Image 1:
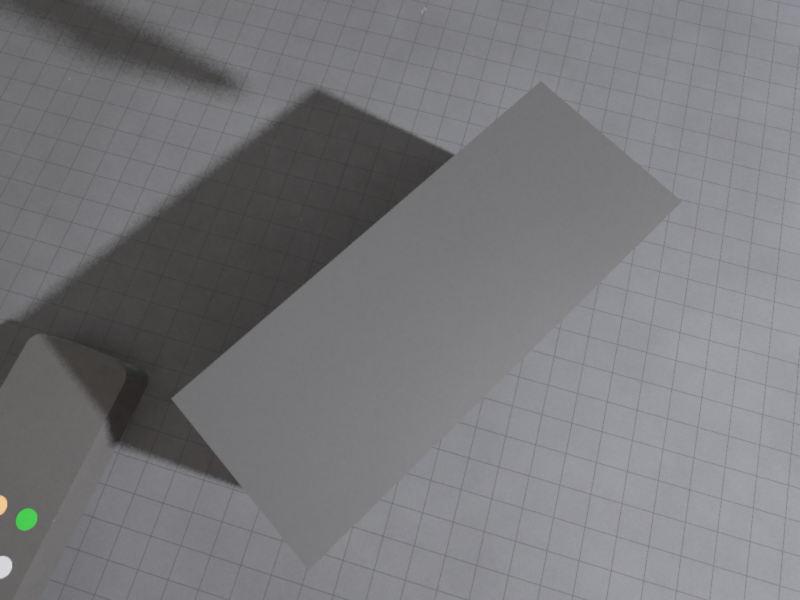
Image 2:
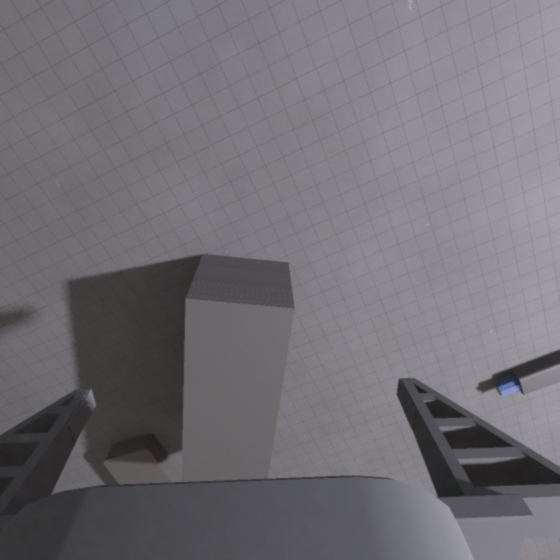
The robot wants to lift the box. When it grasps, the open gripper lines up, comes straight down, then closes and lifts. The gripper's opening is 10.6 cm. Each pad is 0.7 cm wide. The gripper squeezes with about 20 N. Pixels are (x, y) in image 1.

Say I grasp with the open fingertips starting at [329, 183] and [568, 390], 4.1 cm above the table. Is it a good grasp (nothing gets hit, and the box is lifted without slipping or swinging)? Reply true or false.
true
